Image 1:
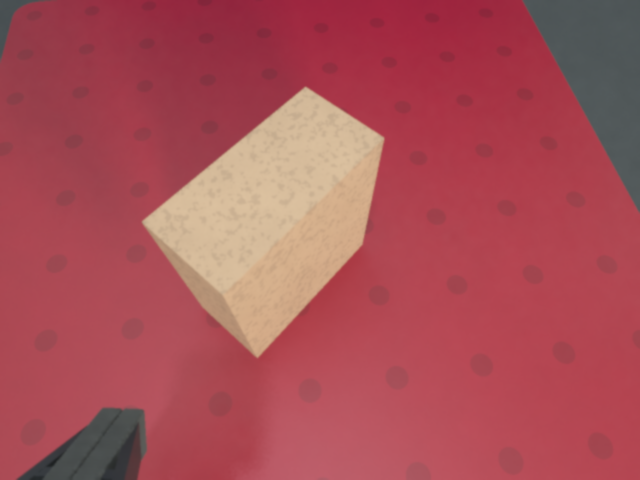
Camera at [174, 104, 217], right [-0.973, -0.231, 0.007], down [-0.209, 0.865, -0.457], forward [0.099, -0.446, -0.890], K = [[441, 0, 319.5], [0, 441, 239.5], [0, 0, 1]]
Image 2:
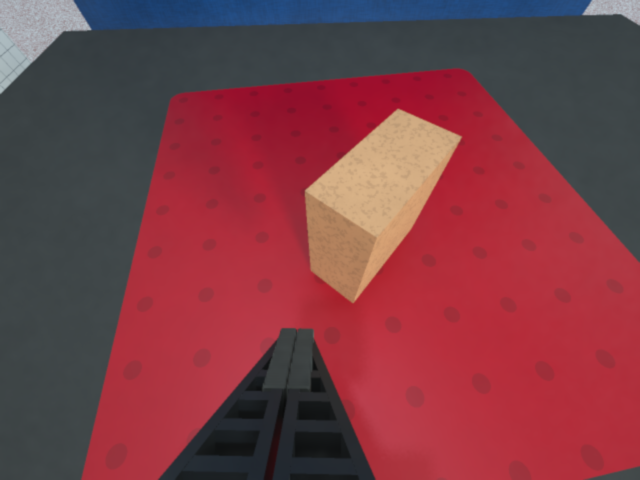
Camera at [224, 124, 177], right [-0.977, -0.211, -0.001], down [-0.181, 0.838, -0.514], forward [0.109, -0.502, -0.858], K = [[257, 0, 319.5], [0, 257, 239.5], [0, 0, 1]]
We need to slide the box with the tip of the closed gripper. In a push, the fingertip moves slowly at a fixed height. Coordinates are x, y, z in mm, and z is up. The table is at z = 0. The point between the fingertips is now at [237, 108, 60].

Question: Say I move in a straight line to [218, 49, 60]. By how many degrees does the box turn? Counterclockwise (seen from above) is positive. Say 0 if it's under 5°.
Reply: 0
